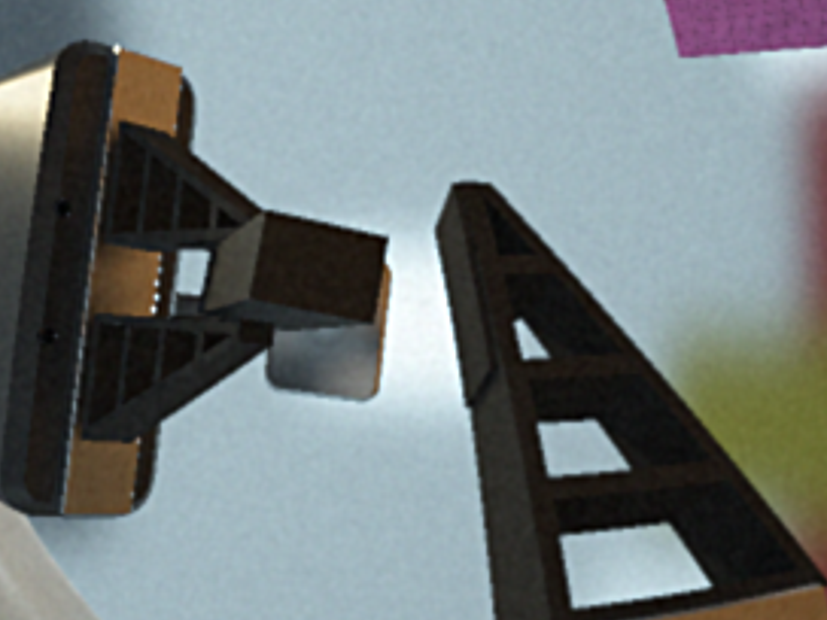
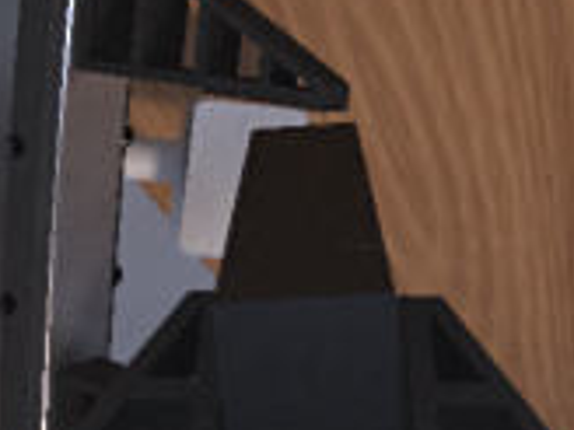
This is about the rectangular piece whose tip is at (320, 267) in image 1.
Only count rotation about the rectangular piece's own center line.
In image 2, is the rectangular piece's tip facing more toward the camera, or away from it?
away
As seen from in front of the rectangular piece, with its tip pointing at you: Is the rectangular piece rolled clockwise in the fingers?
yes
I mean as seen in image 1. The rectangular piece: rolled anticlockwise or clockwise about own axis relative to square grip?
clockwise
